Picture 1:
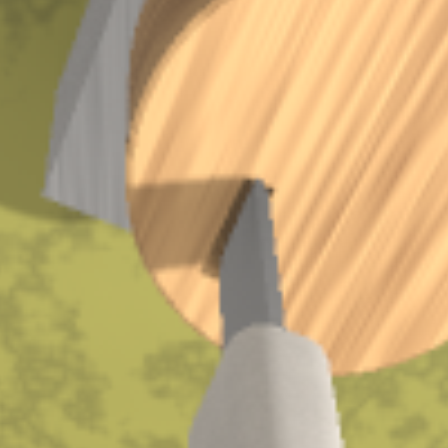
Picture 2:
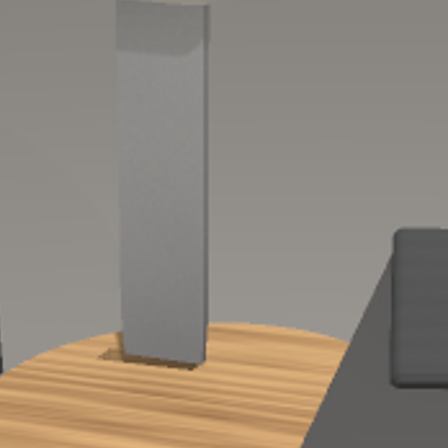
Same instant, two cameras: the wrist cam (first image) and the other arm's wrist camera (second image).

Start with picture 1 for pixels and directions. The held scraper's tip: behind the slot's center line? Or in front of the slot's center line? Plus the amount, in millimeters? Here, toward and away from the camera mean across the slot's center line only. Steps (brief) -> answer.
Picture 1: tip at (242, 218), slot at (236, 232)
Picture 2: tip at (164, 358), slot at (150, 359)
Let g be the gap along the axis, d the offset away from picture 1's camera, and s the offset to the right in picture 1
s ≈ 1.1 mm
In picture 1 it looks -1.9 mm out along the axis: 0.42 g + 0.91 d - 0.01 s = -1.9
In picture 2 it looks 0.1 mm out along the axis: 0.93 g - 0.03 d - 0.36 s = 0.1
Solving: g = 0.5 mm, d = -2.3 mm
So: 2.3 mm in front
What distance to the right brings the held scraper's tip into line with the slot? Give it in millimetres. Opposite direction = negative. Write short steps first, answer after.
Tip at (242, 218), slot at (236, 232)
Gap along the axis ≈ 0.4 mm
Pushed straight in, it lands at (241, 217)
Its miss has a component of 6.9 px to the right
Scale that way ≈ 6.12 px/mm
Offset = 6.9 / 6.12 = 1.1 mm
So: -1.1
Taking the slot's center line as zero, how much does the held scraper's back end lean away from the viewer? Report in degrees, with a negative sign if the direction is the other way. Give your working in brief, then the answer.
If it were straight, the held scraper would be seen about 24° from end-on
It's seen about 21° from end-on
Its back end leans 24 - 21 = 3° toward the viewer, so its tip points away from the viewer
So: -3
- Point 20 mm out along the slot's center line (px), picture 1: (242, 288)
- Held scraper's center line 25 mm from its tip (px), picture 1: (247, 283)
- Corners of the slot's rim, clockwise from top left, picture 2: (95, 358), (109, 348), (205, 359), (192, 370)
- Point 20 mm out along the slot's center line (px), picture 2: (143, 246)
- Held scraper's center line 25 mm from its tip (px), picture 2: (163, 215)
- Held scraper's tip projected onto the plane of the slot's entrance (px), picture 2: (164, 360)
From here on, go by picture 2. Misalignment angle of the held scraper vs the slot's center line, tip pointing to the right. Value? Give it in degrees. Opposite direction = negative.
-3
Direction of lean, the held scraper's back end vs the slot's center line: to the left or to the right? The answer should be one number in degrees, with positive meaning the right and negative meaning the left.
+3
